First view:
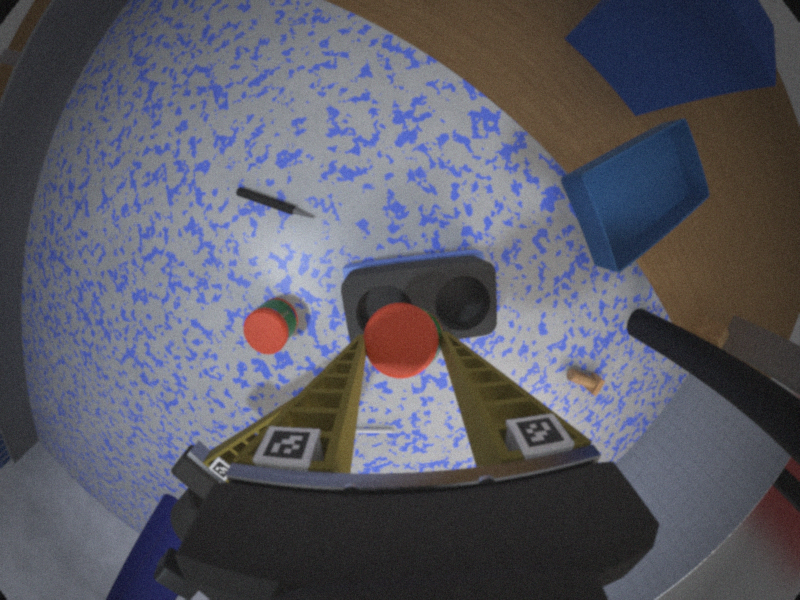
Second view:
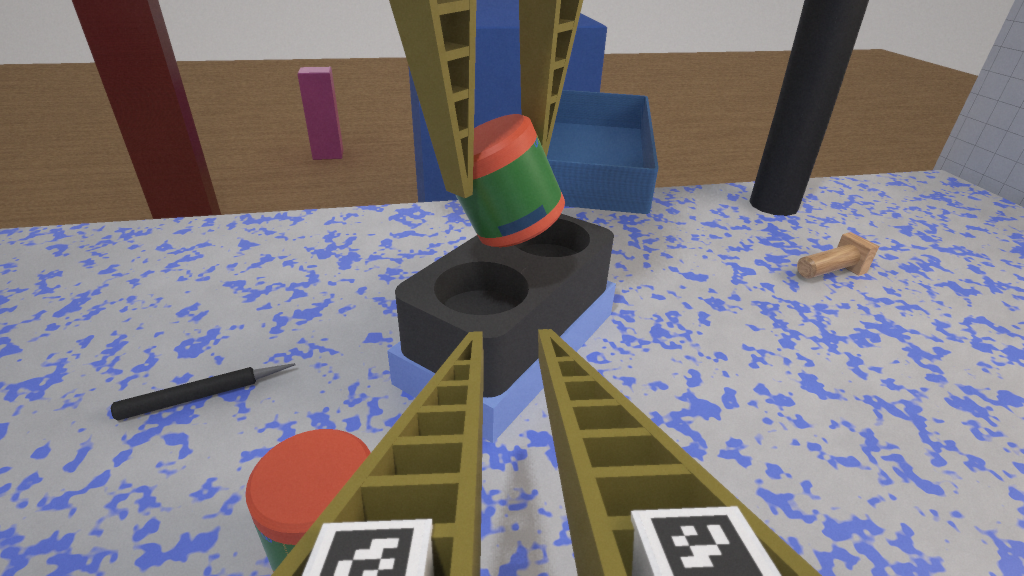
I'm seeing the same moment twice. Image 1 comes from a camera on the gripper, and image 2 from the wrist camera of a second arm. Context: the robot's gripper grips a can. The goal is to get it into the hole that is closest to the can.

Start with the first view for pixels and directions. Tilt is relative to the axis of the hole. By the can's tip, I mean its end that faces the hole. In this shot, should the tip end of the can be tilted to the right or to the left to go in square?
It should be tilted to the left.
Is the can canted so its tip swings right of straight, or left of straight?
Right
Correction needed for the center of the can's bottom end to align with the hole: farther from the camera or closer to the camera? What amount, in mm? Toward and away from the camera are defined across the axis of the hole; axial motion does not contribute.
Closer, 10.3 mm
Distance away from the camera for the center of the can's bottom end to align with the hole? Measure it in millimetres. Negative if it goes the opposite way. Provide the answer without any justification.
-10.3
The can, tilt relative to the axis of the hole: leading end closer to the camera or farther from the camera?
Farther
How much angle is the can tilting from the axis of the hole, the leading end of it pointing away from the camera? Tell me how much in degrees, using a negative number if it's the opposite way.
22
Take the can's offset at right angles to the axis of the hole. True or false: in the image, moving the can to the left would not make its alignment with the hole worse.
True
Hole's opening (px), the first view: (384, 313)
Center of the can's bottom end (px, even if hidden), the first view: (413, 338)
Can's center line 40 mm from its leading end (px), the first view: (399, 340)
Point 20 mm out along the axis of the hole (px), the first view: (385, 322)
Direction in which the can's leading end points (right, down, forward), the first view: [0.22, 0.06, 0.97]
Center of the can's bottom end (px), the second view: (522, 221)
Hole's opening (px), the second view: (481, 286)
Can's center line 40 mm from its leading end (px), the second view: (485, 144)
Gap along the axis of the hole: 30.2 mm
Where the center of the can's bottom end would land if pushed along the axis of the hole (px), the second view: (520, 277)
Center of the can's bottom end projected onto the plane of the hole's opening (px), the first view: (409, 323)
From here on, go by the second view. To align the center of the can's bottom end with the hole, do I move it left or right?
Left
